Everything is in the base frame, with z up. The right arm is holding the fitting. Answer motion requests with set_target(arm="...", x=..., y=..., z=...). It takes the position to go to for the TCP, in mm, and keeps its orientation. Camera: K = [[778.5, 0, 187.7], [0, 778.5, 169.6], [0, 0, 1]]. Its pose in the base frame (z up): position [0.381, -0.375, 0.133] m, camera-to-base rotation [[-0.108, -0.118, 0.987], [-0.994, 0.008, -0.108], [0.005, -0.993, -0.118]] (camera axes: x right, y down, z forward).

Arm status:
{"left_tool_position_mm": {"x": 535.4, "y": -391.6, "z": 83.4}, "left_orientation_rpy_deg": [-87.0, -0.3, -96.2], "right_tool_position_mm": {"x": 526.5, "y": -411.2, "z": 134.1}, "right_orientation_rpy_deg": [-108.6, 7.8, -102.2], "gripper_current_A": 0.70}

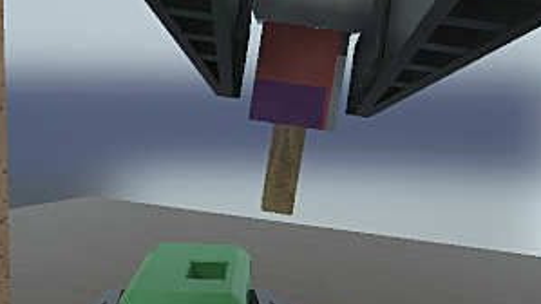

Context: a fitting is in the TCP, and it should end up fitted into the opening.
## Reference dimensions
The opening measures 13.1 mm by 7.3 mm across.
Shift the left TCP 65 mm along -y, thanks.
set_target(arm="left", x=535.4, y=-456.6, z=83.4)
